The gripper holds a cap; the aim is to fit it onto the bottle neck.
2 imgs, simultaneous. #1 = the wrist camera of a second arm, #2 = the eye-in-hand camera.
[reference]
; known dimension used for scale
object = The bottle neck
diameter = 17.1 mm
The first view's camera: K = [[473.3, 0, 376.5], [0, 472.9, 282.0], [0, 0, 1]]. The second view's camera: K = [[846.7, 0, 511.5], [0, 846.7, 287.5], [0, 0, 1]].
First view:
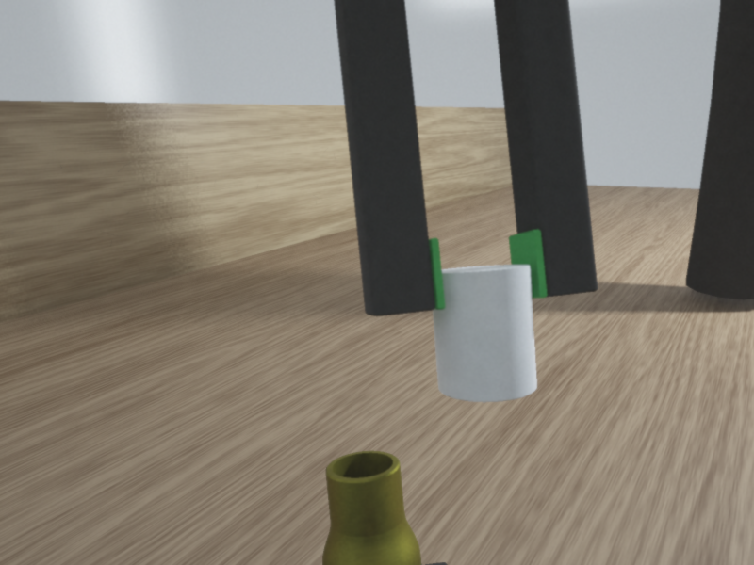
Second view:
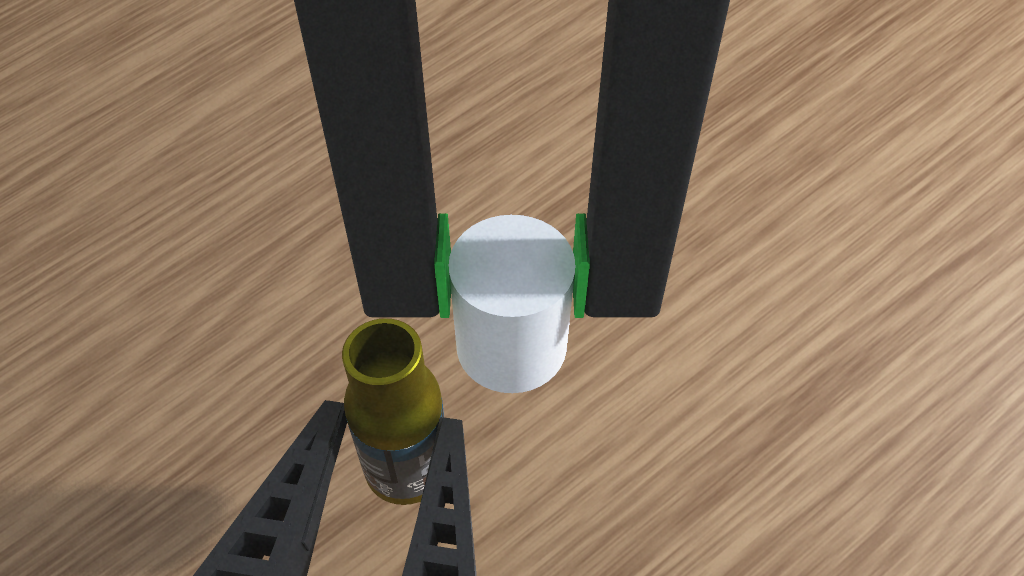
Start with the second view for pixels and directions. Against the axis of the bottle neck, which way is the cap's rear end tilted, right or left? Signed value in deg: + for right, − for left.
0
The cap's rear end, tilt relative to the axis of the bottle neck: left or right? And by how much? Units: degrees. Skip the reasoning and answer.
0°
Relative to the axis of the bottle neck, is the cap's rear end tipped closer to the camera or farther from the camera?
Closer
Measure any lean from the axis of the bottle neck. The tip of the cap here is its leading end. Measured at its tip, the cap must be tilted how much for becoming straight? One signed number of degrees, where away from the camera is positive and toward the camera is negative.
-3°
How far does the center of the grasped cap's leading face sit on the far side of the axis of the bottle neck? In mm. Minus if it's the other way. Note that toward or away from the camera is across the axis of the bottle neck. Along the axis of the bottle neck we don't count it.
-13.2
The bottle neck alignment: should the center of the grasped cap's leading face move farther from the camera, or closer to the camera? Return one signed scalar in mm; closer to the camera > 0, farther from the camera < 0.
-13.2
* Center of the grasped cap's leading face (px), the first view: (486, 387)
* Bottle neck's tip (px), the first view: (362, 464)
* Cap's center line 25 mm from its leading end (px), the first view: (478, 274)
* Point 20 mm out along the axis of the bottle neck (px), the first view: (354, 377)
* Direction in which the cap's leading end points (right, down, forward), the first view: [0.08, 0.99, 0.07]
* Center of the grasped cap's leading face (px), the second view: (511, 344)
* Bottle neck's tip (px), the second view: (381, 349)
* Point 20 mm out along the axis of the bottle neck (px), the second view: (369, 293)
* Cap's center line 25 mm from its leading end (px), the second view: (512, 268)
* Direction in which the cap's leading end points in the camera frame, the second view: [0.00, 0.57, 0.82]
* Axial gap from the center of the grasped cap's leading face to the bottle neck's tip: 15.9 mm
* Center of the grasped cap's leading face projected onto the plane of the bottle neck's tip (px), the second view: (511, 387)
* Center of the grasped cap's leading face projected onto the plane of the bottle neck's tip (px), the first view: (492, 458)
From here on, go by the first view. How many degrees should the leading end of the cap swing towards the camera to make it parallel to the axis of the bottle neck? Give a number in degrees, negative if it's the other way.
+3
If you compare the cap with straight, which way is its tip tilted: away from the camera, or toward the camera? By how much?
Away from the camera, 3 degrees
